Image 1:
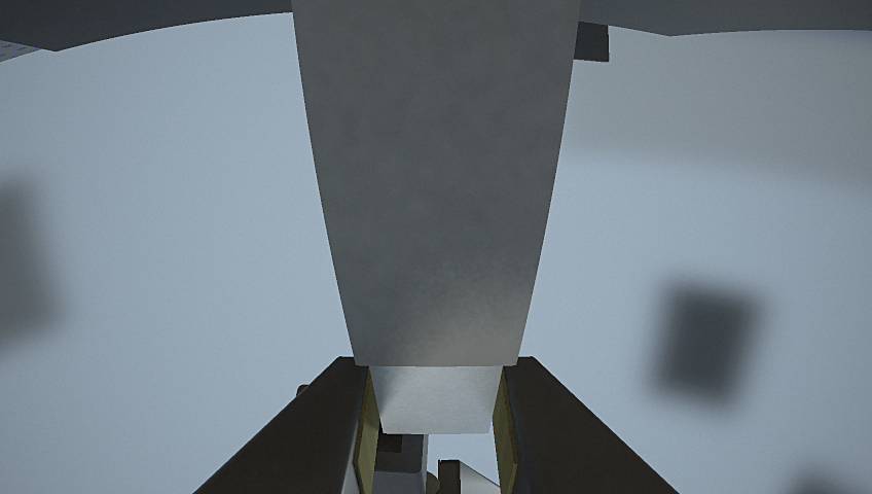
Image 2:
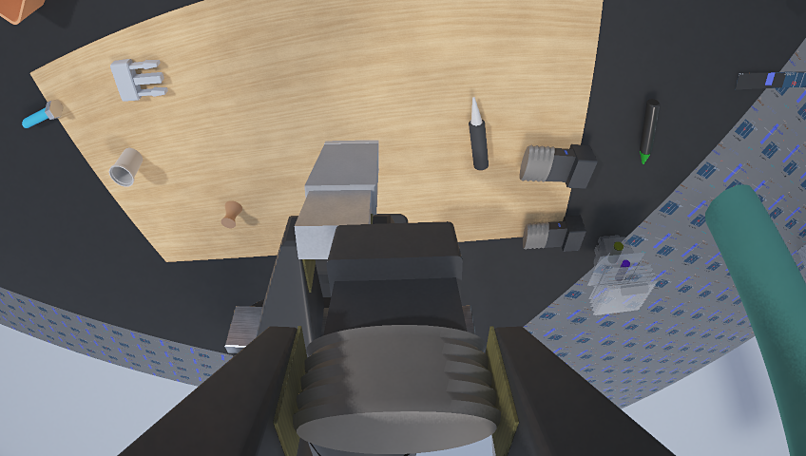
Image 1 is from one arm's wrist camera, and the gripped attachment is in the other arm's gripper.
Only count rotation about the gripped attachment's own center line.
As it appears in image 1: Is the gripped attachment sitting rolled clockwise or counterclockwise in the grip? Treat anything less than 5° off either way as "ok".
ok

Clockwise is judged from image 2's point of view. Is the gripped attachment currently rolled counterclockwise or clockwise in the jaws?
Counterclockwise

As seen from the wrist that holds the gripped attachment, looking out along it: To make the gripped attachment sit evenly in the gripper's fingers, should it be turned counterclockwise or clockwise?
Clockwise

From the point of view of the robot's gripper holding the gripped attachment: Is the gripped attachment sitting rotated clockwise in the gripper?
No
